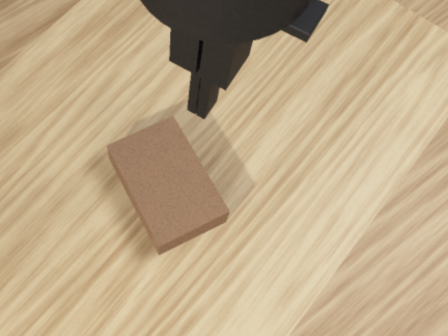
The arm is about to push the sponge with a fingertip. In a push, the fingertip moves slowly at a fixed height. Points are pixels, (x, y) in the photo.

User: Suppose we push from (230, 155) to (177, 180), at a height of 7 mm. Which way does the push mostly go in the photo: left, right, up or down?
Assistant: left

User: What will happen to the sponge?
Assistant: It slides along with almost no turn.
